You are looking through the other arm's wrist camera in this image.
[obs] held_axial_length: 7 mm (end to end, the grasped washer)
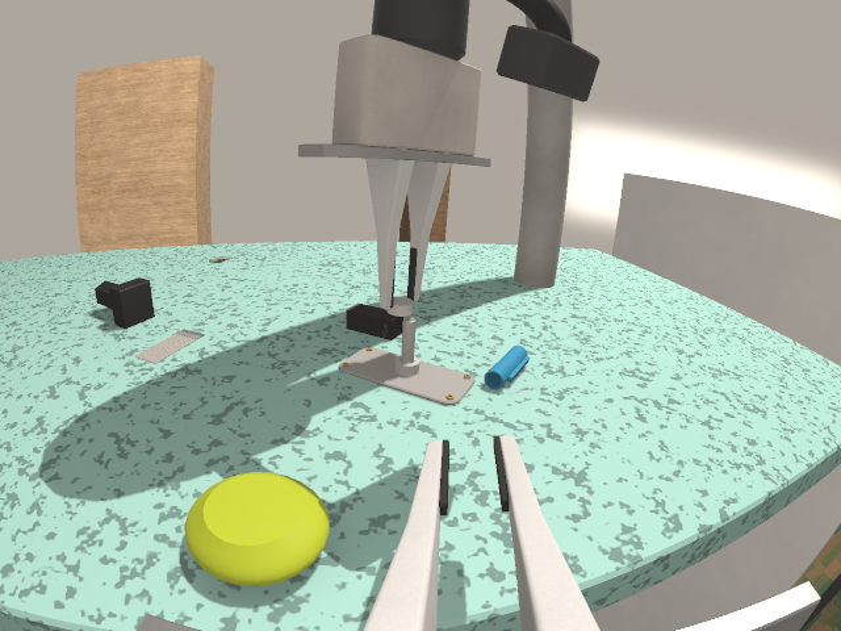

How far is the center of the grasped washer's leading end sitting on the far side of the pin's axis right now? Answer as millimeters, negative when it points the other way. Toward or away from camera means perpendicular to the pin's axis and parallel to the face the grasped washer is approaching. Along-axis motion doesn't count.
5.3
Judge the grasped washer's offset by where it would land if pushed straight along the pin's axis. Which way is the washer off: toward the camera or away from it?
Away from the camera, 5.3 mm.
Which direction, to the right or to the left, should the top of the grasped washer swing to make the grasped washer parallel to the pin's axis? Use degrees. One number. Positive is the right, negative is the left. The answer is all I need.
-3
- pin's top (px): (409, 318)
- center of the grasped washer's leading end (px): (399, 311)
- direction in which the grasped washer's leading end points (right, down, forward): [-0.12, 0.91, 0.39]
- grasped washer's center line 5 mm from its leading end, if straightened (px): (399, 303)
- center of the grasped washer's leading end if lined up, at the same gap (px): (410, 315)
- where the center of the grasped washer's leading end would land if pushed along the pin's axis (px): (399, 315)
